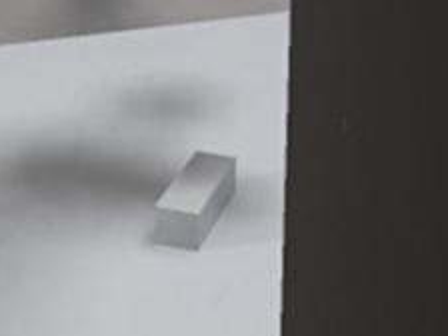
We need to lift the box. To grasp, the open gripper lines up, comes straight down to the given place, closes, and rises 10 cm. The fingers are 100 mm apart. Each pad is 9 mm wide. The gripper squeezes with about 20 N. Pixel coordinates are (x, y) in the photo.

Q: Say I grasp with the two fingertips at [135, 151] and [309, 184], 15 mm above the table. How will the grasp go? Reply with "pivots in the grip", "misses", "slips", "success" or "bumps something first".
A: success
